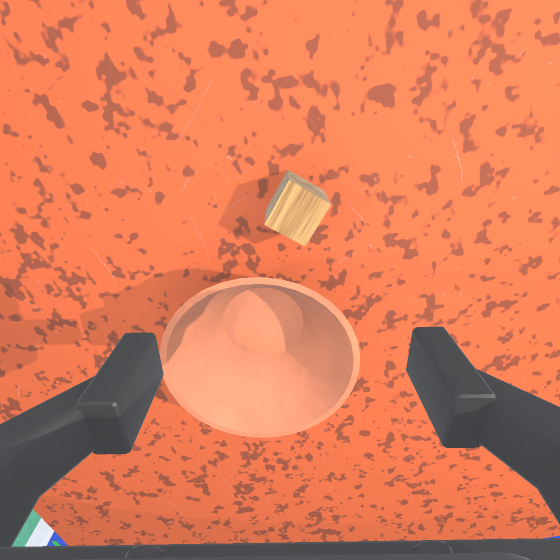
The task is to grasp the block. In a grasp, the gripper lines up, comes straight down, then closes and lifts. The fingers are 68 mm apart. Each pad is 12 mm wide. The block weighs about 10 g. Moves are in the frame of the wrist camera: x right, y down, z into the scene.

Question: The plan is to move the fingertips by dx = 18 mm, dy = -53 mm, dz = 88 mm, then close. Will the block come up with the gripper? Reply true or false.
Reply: true

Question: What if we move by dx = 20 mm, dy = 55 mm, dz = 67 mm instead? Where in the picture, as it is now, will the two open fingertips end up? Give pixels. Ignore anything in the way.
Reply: [253, 442] and [400, 439]

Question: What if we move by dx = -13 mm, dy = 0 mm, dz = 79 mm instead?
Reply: [188, 321] and [325, 318]

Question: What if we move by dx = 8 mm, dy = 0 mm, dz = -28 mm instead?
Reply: [149, 385] and [500, 378]

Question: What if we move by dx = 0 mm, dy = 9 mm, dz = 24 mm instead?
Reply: [182, 366] and [382, 362]

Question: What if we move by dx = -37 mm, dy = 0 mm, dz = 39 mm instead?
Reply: [97, 333] and [273, 329]

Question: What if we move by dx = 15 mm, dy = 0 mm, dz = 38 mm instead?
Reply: [233, 333] and [411, 330]
